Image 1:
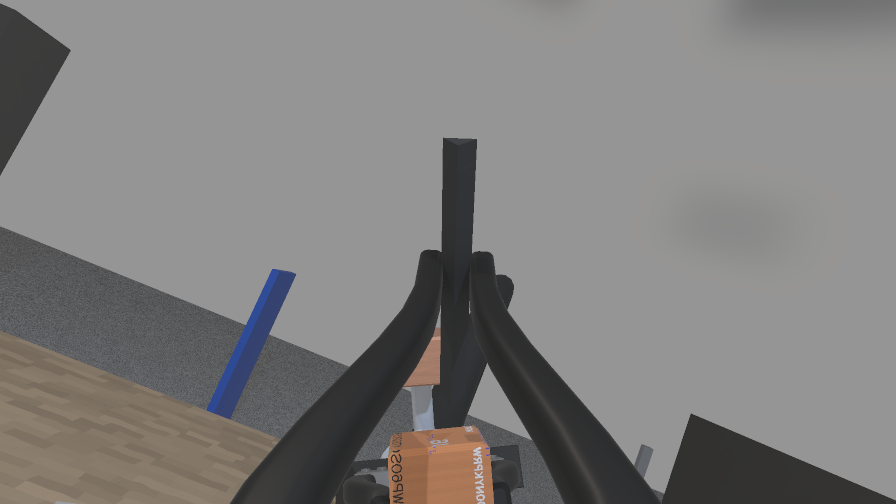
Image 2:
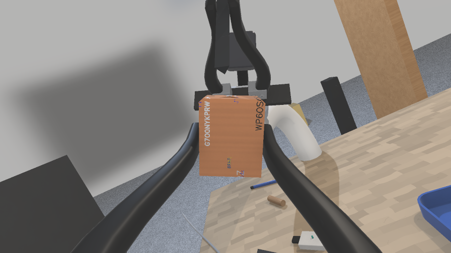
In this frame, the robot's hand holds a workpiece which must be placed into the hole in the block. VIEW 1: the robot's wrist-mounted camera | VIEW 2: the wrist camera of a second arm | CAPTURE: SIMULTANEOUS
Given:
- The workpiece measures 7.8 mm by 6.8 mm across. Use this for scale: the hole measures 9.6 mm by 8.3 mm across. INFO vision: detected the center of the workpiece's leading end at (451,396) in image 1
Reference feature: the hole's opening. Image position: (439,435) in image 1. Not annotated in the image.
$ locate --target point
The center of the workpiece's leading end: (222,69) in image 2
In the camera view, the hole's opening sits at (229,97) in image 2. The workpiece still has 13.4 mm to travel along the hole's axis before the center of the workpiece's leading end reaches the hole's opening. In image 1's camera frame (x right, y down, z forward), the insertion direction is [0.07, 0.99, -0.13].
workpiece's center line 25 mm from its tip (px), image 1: (453,329)
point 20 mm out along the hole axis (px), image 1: (435,371)
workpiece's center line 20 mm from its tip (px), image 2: (223,39)
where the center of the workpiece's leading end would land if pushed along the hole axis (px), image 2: (222,95)
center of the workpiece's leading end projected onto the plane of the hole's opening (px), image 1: (455,443)
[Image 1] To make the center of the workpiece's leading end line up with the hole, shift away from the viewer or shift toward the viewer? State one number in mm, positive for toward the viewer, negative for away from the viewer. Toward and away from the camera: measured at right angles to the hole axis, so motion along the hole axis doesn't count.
-9.0
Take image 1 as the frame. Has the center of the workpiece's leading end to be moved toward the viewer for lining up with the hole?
no
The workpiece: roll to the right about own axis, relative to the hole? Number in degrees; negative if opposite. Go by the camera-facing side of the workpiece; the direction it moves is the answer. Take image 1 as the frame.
-11
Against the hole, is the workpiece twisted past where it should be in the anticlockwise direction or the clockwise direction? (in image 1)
clockwise
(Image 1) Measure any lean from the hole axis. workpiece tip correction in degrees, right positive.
4
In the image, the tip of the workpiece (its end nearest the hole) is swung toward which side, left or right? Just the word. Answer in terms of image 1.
left
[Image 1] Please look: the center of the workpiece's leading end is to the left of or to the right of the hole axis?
right
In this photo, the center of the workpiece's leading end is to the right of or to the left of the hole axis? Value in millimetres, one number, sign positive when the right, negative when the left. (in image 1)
4.6
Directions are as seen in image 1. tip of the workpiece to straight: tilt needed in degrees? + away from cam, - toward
-35°
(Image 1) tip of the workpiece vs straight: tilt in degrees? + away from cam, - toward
+35°
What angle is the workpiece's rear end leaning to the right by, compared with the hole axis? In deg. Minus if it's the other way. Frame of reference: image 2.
-1
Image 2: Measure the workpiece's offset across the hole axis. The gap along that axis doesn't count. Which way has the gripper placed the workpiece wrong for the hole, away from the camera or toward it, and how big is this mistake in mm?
Away from the camera, 9.4 mm.
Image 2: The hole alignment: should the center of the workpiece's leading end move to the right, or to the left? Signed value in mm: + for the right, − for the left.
3.7
